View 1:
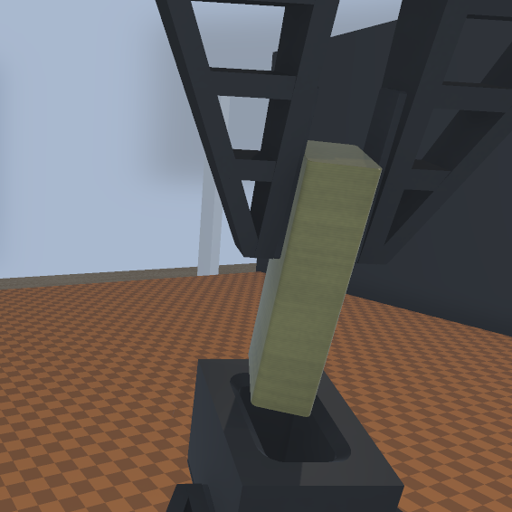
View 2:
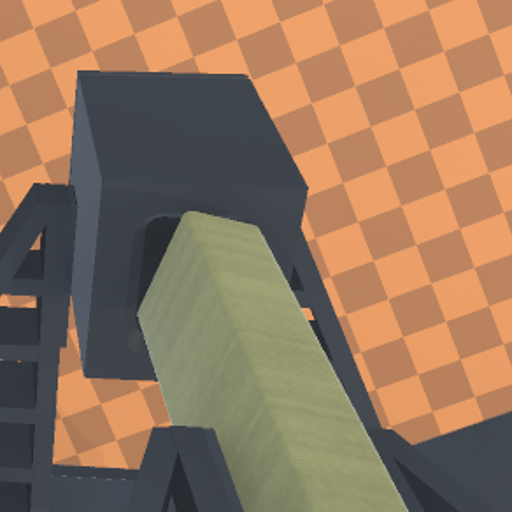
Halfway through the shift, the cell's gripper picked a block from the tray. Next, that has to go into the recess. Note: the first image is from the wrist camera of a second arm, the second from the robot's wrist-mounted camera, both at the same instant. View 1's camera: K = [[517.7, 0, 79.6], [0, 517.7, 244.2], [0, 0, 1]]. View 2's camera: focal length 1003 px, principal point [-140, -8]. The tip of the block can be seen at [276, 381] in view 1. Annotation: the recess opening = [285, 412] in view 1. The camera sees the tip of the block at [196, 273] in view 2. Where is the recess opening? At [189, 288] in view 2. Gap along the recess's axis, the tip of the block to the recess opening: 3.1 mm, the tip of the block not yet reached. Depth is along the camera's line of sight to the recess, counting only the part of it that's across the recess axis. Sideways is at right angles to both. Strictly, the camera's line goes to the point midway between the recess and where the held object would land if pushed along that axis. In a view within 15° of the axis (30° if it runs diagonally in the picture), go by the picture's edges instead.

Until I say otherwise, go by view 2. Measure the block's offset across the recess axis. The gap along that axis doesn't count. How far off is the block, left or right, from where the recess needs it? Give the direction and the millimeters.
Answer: 1 mm right

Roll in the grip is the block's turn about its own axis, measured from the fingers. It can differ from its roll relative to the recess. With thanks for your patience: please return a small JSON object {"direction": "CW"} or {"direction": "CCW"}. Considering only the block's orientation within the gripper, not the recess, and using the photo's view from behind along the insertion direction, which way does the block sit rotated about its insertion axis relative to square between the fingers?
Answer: {"direction": "CW"}

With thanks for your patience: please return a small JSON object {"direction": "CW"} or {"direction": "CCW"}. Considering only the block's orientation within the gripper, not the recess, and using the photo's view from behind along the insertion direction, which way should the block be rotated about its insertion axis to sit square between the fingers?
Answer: {"direction": "CCW"}

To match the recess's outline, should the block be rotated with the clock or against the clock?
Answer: against

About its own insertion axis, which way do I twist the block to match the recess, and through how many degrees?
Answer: Counterclockwise, through 15 degrees.

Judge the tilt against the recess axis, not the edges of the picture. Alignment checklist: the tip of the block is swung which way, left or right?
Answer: left

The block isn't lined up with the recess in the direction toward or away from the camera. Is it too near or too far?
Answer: Too near

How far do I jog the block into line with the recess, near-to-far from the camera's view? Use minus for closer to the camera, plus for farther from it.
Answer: +5 mm
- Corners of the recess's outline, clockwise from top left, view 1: [237, 378], [297, 378], [342, 453], [270, 453]
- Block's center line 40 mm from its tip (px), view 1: [327, 181]
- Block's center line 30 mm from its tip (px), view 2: [278, 470]
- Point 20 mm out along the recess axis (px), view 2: [225, 406]
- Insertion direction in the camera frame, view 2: [0.09, -0.41, 0.91]
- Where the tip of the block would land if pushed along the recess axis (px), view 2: [191, 257]
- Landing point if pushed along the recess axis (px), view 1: [274, 394]

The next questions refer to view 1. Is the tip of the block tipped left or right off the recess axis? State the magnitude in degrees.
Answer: Left, 3°

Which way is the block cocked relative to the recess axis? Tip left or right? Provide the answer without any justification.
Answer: Left
